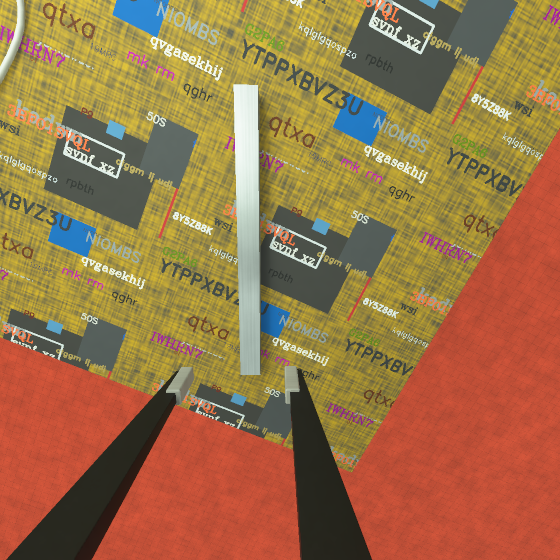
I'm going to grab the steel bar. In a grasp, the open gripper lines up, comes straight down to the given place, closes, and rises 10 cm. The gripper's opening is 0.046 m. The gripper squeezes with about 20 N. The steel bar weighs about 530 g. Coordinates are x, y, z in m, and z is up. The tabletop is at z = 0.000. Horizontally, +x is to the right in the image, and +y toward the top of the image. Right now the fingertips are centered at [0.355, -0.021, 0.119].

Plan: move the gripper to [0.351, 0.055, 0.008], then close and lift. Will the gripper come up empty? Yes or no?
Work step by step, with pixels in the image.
Open fingertips: [221, 220] and [276, 220]
Their height above the table: 0.008 m
Way in: clear.
The fingers overlap it by 0.008 m from their tips.
Width at the pads: 0.017 m
Once gripped, the pads press on it head-on.
Weight: about 530 g
Center of mass: [249, 244], 0.020 m horizontally from the middle of where it's gripped
The pads can hold that.
Answer: No

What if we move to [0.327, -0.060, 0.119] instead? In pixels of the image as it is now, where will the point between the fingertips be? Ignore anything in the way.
[189, 440]

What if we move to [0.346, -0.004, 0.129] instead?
[215, 351]

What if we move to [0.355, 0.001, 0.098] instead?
[243, 317]

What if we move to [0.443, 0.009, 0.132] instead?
[432, 326]

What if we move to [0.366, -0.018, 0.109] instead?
[261, 358]

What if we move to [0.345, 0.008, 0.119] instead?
[215, 319]

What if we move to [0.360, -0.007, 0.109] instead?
[249, 340]

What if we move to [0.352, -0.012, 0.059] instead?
[244, 317]
